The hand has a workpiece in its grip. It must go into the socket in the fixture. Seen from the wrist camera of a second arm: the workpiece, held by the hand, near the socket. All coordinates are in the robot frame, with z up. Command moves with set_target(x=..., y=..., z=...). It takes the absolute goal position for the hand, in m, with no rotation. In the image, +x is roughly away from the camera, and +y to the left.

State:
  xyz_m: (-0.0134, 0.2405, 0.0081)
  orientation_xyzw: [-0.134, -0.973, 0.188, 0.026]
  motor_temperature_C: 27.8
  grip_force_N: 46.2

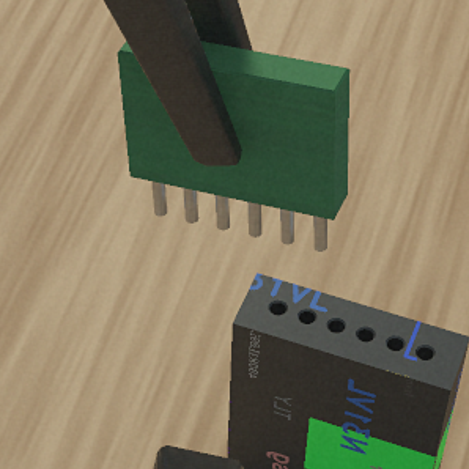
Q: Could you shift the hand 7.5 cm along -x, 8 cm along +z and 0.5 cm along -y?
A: set_target(x=-0.0884, y=0.2355, z=0.0881)
